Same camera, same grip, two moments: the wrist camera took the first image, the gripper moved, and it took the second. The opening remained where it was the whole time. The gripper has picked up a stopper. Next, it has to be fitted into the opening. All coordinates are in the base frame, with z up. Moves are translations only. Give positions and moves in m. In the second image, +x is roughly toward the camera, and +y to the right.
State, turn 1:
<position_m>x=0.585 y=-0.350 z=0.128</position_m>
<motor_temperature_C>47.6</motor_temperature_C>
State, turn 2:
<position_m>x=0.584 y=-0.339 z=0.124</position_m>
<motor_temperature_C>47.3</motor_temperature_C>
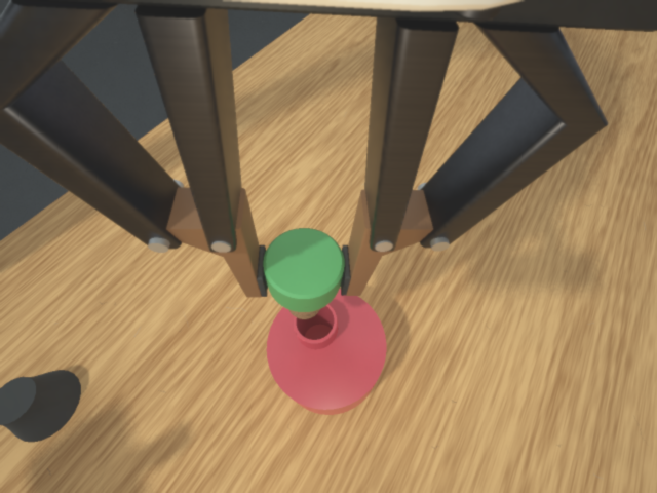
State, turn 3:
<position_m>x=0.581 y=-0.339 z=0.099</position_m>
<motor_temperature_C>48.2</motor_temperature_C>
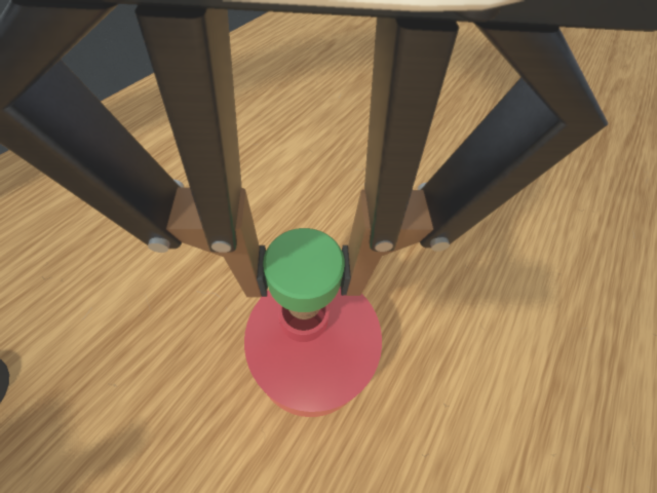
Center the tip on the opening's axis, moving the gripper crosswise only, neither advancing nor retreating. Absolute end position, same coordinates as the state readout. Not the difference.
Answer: x=0.581 y=-0.339 z=0.099
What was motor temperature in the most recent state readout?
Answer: 48.2 C
